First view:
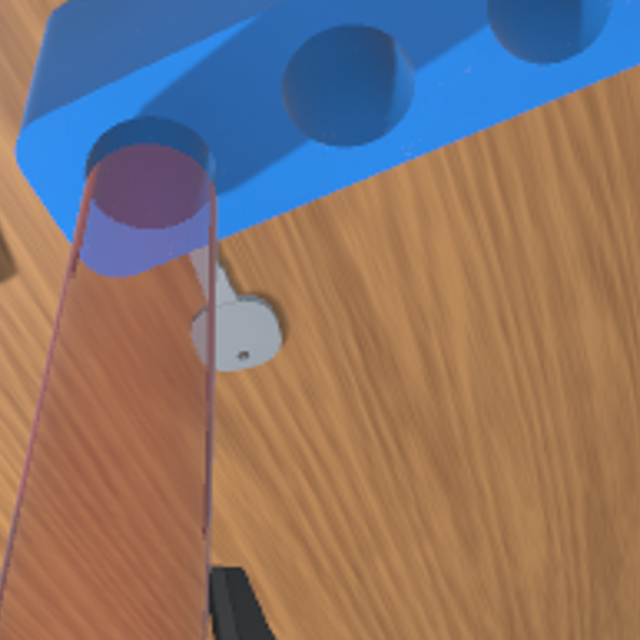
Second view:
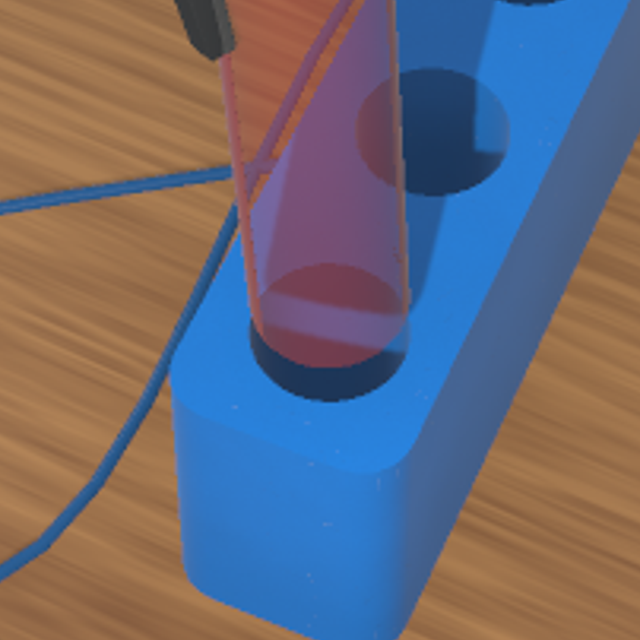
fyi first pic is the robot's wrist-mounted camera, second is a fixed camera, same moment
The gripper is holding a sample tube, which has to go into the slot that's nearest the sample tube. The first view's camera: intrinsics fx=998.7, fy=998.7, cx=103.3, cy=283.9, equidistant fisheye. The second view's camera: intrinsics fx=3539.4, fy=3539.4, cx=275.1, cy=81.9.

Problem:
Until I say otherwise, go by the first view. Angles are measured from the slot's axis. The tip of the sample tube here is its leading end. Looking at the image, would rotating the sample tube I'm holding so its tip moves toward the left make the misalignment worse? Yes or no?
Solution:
No
